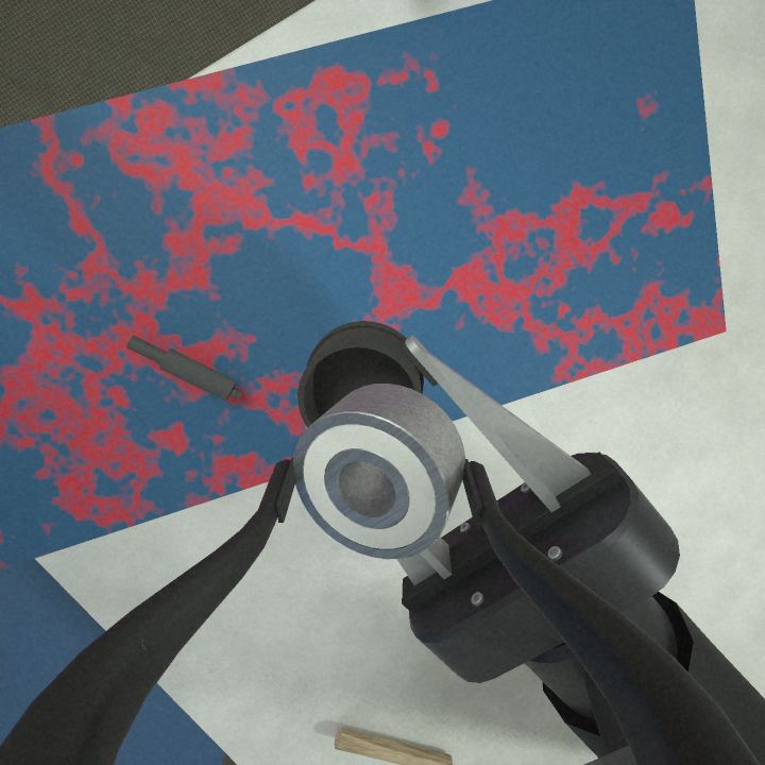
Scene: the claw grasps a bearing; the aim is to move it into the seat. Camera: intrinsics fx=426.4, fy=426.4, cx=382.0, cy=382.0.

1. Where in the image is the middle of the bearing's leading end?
(392, 452)

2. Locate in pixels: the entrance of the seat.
(359, 401)

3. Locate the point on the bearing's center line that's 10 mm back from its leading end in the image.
(378, 472)

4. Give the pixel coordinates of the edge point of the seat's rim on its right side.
(415, 410)

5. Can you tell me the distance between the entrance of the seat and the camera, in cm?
14.6 cm

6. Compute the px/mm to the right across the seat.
2.9

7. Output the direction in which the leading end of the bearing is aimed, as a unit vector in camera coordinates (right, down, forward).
[0.36, -0.34, 0.87]

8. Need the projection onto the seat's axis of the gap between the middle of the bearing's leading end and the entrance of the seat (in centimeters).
3.6 cm

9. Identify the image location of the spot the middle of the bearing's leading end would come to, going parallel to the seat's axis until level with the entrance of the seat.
(395, 397)

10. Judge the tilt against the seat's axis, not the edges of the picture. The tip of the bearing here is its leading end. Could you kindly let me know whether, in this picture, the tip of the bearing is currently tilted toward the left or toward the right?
The tip is tilted toward the right.

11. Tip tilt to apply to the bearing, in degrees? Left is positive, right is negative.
+18.4°

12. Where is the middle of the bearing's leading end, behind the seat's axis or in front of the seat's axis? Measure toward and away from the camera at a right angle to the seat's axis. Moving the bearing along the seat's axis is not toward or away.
in front

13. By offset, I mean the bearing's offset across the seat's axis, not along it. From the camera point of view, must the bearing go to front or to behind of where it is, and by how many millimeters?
To behind, 4 mm
